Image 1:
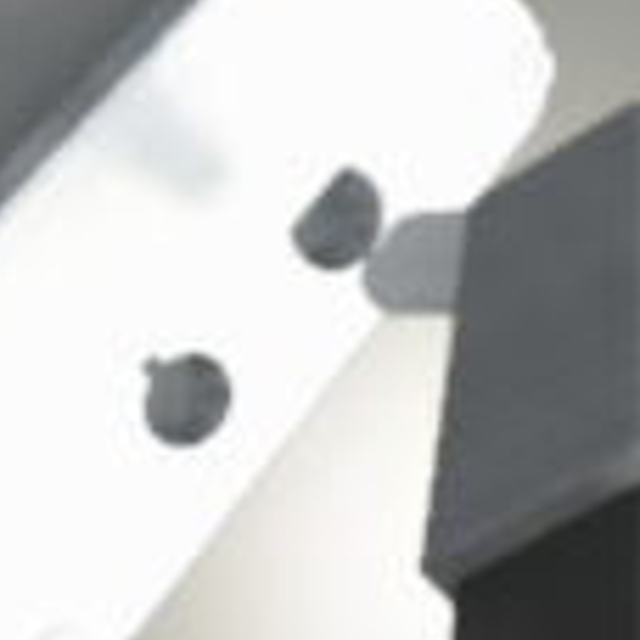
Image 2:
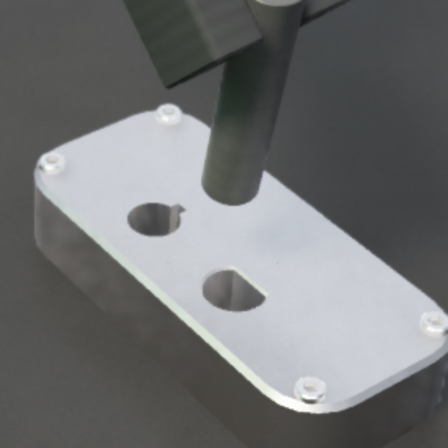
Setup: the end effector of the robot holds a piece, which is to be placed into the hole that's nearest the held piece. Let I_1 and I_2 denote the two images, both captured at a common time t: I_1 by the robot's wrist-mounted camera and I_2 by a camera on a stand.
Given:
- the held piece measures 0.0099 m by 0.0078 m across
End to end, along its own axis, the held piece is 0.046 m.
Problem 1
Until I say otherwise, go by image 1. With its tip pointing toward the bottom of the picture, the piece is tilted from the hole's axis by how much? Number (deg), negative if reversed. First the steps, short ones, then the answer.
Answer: Tip at [395, 262]
10 mm back along its center line: [458, 259]
If it were straight, that would be at [440, 273]
The difference has a component of 17.0 px toward the top of the picture
At about 11.32 px/mm, that's 17.0 / 11.32 = 1.5 mm
Its rear end leans asin(1.5 / 10) = 9° that way, so its tip points toward the bottom of the picture
So: +9
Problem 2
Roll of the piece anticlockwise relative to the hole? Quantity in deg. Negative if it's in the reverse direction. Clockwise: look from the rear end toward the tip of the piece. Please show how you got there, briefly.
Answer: Across its tip, its midline runs from [367, 304] to [422, 222]
Matched to the hole, that would run from [368, 305] to [422, 222]
So it's rolled about 1° clockwise
So: -1
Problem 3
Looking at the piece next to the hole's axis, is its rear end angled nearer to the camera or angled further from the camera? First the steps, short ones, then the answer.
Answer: If it were straight, the piece would be seen about 25° from end-on
It's seen about 35° from end-on
Its rear end leans 35 - 25 = 10° further from the camera, so its tip points nearer to the camera
So: Further
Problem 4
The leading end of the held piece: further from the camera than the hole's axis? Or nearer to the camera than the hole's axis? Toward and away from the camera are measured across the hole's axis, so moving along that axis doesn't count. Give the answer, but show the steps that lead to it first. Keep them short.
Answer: Image 1: tip at [395, 262], hole at [338, 217]
Image 2: tip at [230, 183], hole at [234, 288]
Let g be the gap along the axis, d the offset away from image 1's camera, and s the offset downward in image 1
s ≈ 3.1 mm
In image 1 it looks 6.3 mm out along the axis: 0.39 g + 0.92 d - 0.02 s = 6.3
In image 2 it looks 17.5 mm out along the axis: 0.75 g - 0.62 d + 0.21 s = 17.5
Solving: g = 20.9 mm, d = -1.9 mm
So: Nearer
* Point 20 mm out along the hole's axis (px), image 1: [416, 233]
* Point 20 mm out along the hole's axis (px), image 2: [243, 198]
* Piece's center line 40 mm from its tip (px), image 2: [268, 11]
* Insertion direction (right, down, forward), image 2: [0.01, 0.76, 0.65]
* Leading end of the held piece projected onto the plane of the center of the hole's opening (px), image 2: [222, 277]
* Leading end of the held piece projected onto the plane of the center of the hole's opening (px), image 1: [315, 244]
